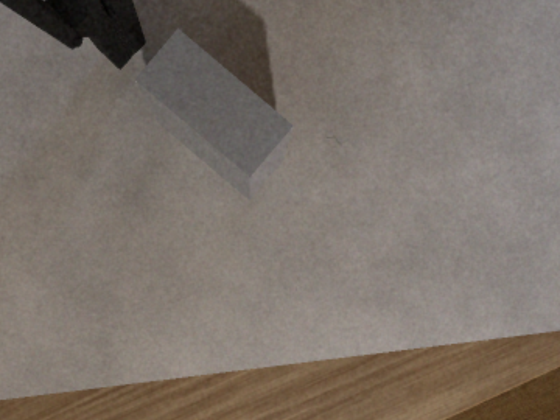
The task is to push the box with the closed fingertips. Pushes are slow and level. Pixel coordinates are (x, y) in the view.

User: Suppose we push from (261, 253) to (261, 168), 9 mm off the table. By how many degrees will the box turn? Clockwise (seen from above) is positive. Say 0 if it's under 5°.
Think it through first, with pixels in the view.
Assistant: In the view, it goes mostly up.
The center of mass is at (217, 124). Projected to the push's height, it's at (220, 136).
The push's line passes right of the center of mass.
Pushing up, right of the center of mass, turns it counterclockwise.
Answer: -20
